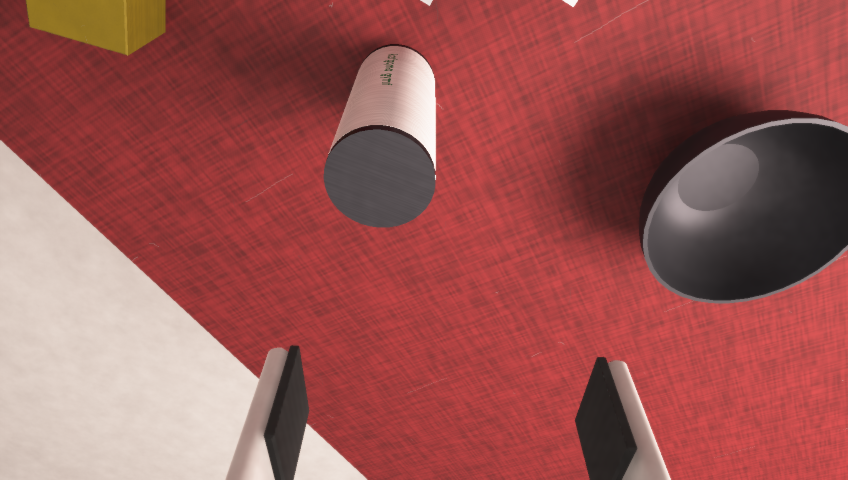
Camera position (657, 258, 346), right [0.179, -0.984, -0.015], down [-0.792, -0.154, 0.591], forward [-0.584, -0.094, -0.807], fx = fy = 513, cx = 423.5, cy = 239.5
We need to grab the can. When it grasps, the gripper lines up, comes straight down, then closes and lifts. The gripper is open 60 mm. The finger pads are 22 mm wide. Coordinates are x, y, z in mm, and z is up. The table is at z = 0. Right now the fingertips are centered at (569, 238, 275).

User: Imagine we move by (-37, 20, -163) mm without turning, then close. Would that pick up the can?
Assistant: Yes.
